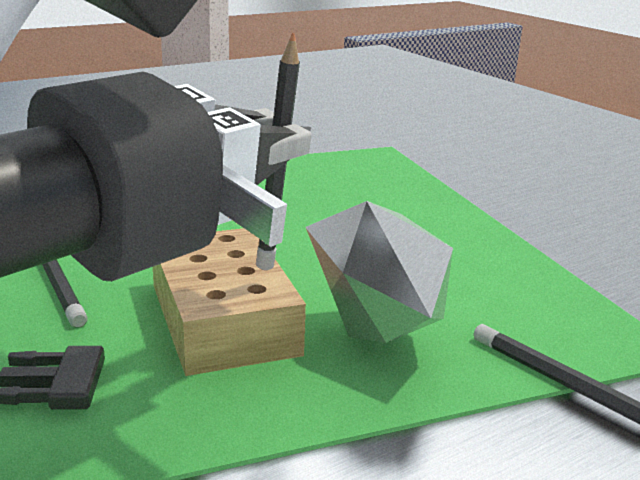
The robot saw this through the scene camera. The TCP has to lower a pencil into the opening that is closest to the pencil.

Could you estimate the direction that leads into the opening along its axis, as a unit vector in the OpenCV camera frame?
[-0.04, 0.91, 0.42]

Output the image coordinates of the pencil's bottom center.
[264, 266]

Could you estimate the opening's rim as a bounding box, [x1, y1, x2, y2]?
[247, 284, 266, 293]

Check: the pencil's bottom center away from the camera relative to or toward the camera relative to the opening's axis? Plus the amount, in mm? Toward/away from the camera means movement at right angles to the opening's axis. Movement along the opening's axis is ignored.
Away, 3.1 mm

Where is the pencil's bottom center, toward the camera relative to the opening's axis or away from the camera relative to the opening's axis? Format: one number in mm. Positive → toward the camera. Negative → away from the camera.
-3.1

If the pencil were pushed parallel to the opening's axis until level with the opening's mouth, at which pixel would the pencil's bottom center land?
[264, 285]

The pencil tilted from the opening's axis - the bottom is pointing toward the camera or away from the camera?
Away

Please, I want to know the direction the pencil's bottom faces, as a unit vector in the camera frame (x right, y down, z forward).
[-0.14, 0.85, 0.51]

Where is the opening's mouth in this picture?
[256, 289]

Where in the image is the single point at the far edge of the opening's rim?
[257, 284]

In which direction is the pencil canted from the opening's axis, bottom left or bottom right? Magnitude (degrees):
Left, 5°

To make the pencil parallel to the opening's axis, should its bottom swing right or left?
Right

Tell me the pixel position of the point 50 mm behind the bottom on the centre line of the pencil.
[276, 167]
